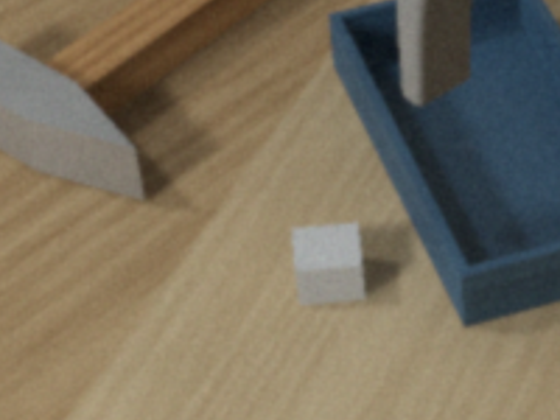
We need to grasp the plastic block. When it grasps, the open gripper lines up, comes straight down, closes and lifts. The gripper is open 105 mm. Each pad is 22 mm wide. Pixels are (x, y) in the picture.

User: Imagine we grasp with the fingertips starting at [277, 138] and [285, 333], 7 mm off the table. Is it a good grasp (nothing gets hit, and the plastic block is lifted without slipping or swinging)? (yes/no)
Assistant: no
